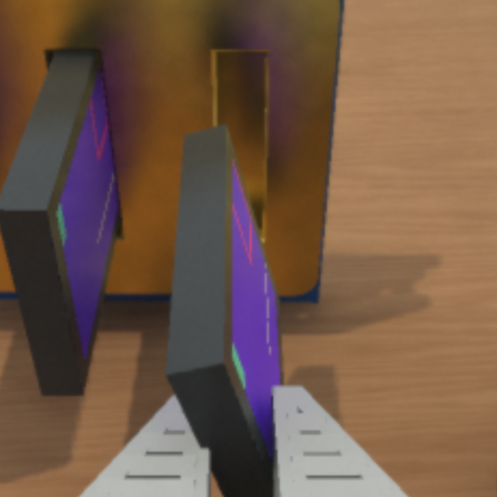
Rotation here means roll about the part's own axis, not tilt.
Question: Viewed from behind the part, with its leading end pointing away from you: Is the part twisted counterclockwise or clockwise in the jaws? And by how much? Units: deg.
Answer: 16.2 deg counterclockwise
